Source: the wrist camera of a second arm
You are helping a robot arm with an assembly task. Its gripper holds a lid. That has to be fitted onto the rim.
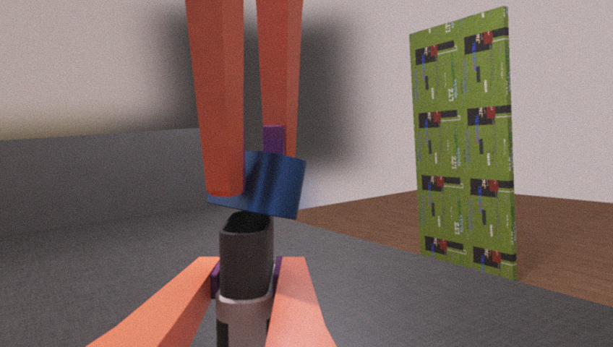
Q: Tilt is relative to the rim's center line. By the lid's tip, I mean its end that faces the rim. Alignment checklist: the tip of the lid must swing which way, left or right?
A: right

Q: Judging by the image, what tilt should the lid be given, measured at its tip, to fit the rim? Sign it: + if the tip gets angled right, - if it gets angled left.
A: 11°

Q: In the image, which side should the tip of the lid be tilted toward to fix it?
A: Right

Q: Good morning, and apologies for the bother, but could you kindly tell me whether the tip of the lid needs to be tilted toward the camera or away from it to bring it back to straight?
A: Away

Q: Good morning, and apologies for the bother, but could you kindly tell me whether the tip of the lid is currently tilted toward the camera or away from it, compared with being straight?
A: Toward

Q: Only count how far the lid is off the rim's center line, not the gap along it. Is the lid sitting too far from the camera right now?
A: Yes
